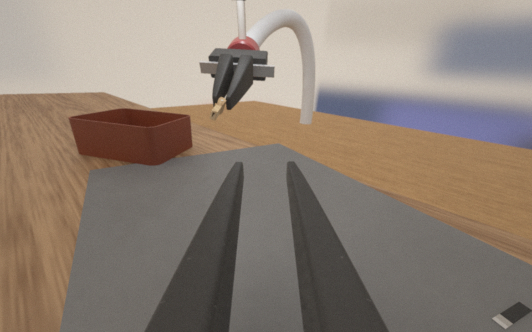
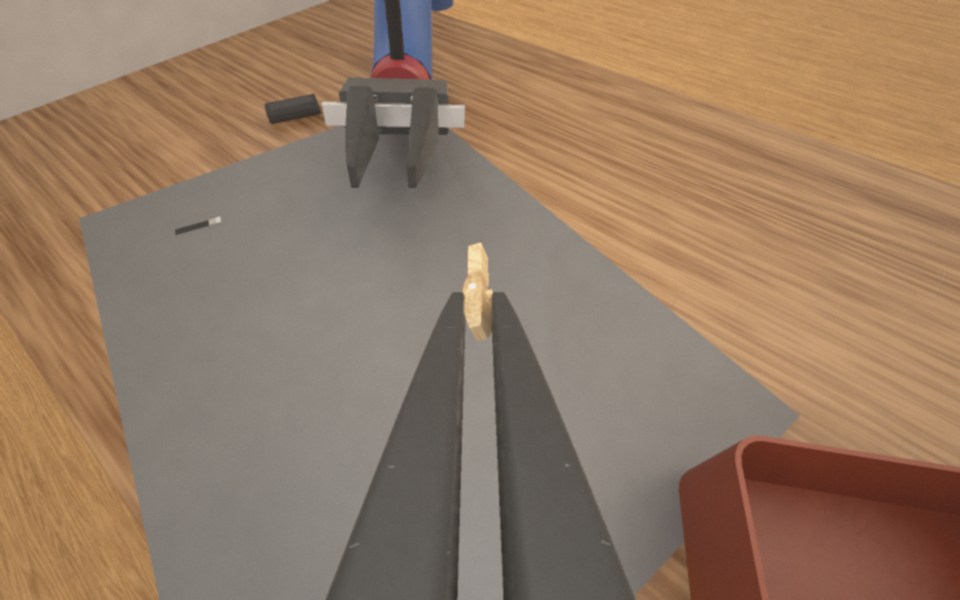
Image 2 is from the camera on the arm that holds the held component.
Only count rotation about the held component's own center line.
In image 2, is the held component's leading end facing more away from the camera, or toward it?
Away
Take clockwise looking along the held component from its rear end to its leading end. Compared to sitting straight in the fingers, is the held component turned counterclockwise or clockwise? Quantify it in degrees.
19.2 deg counterclockwise
